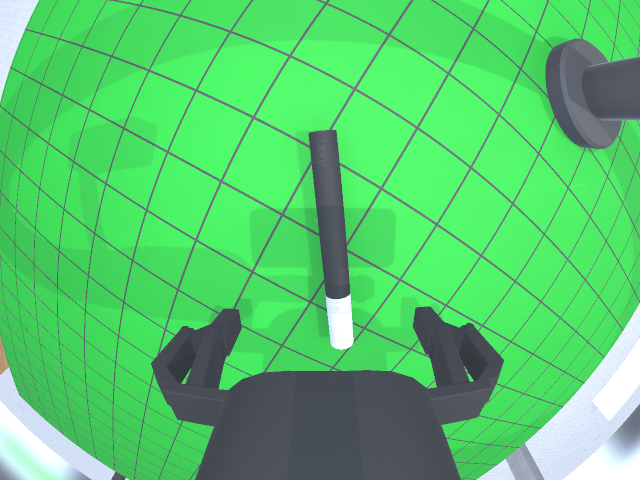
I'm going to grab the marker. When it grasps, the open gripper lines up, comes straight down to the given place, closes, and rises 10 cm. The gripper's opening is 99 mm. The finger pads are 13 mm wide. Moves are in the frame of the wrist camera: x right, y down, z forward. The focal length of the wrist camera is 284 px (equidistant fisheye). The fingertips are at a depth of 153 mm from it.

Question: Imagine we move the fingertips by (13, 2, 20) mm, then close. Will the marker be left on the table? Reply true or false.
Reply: true

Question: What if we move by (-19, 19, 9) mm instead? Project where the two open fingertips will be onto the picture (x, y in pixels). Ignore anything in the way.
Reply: (218, 342) and (377, 344)
